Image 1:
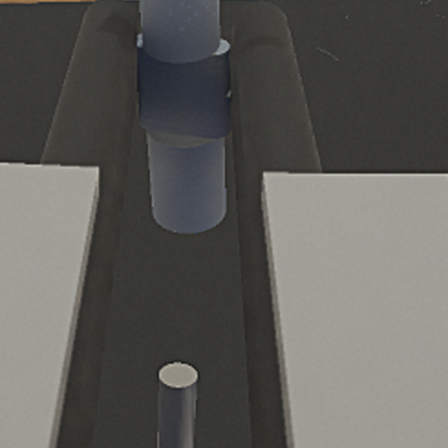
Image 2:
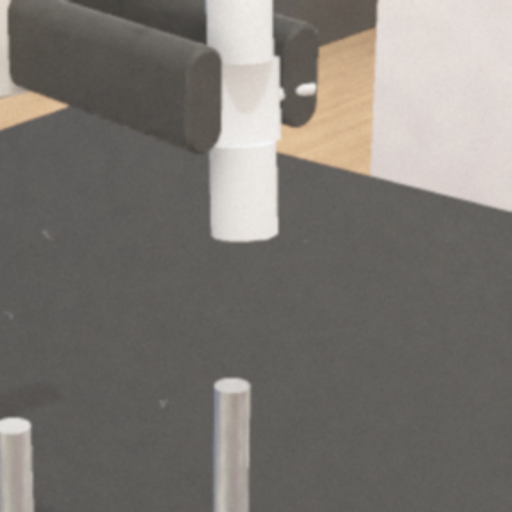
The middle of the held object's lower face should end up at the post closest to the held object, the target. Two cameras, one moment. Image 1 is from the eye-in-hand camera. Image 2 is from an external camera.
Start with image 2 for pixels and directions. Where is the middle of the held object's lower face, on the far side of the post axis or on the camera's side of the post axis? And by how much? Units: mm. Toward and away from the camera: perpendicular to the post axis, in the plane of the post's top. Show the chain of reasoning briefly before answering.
Image 2: bottom at x=244, y=235, post at x=232, y=385
Image 1: bottom at x=189, y=211, post at x=178, y=375
Let g be the gap along the axis, d the offset away from image 2's camera, and s the offset to the right in image 2
s ≈ 1.8 mm
In image 2 it looks 26.4 mm out along the axis: 0.91 g + 0.42 d = 26.4
In image 1 it looks 25.8 mm out along the axis: 0.76 g - 0.49 d + 0.42 s = 25.8
Solving: g = 30.7 mm, d = -3.6 mm
Answer: camera's side, 3.6 mm
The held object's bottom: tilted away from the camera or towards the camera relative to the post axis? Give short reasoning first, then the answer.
Bottom at x=244, y=235
30 mm back along its center line: x=240, y=62
If it were straight, that would be at x=247, y=67
The difference has a component of 7.3 px away from the camera
At about 1.67 px/mm, that's 7.3 / 1.67 = 4.4 mm
Its upper end leans asin(4.4 / 30) = 8° that way, so its bottom points towards the camera
Answer: towards
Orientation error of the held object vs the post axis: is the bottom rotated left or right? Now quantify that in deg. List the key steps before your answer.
Bottom at x=244, y=235
30 mm back along its center line: x=240, y=62
If it were straight, that would be at x=247, y=67
The difference has a component of 6.8 px left
At about 5.96 px/mm, that's 6.8 / 5.96 = 1.1 mm
Its upper end leans asin(1.1 / 30) = 2° that way, so its bottom points right
Answer: right, 2 degrees
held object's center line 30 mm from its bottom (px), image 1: x=181, y=45
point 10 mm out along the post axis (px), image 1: x=179, y=329
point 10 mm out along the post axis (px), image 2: x=232, y=335
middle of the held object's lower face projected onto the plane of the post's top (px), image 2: x=241, y=393
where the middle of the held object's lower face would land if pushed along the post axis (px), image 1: x=183, y=361
